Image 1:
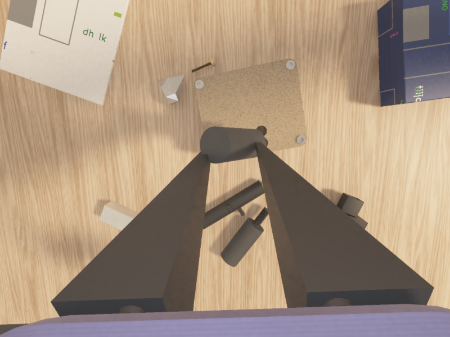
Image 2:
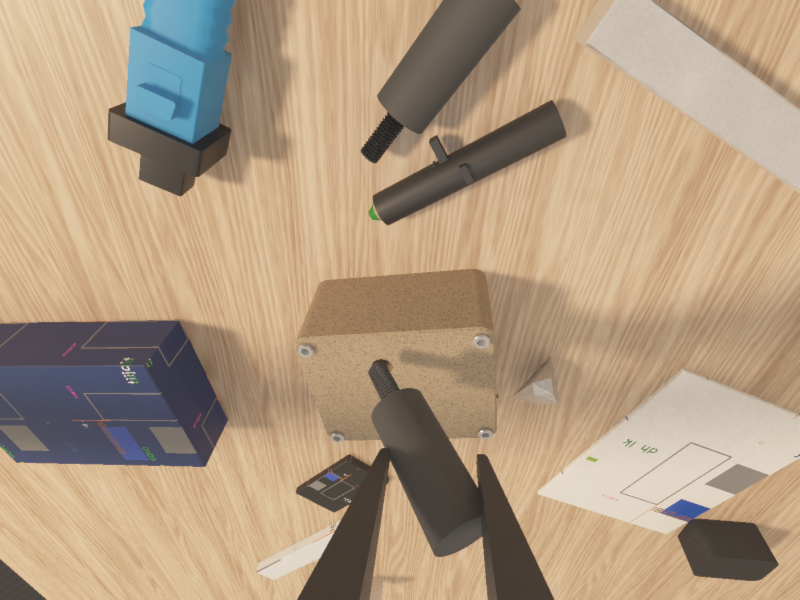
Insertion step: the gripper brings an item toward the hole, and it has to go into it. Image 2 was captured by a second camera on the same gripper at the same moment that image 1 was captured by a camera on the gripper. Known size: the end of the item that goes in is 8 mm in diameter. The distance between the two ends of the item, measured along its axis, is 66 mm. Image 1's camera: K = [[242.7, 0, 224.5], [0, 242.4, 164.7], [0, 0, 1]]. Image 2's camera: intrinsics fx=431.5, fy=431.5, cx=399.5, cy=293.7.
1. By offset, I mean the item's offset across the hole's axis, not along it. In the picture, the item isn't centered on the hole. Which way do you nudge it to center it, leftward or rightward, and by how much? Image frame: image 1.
Leftward, 1.1 mm
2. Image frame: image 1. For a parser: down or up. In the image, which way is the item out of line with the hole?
down
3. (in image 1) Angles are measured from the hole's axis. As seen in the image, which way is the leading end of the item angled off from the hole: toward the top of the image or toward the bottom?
bottom
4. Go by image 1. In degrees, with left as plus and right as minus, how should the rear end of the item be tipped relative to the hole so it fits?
-29°
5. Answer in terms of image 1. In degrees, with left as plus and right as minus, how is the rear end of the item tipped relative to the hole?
+29°
